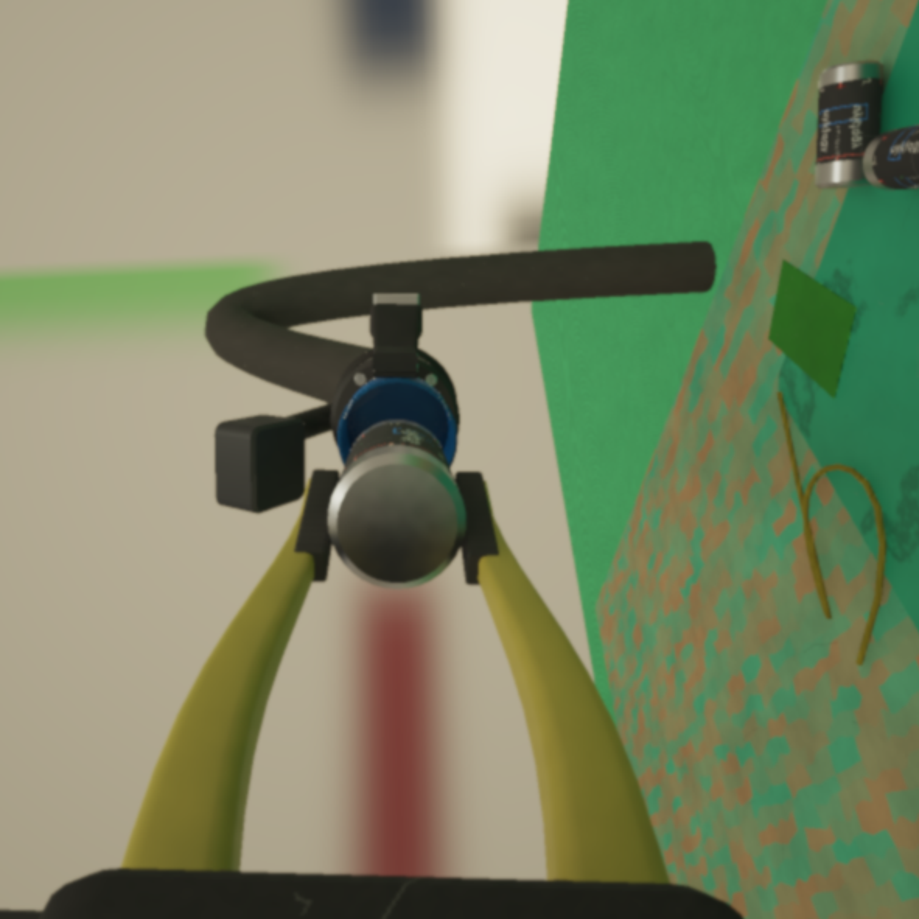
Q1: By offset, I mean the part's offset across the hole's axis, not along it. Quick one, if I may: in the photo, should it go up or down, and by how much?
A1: Up, 4.2 mm
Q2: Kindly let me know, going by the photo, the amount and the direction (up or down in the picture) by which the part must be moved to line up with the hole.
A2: Up, 4.2 mm
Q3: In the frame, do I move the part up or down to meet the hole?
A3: up
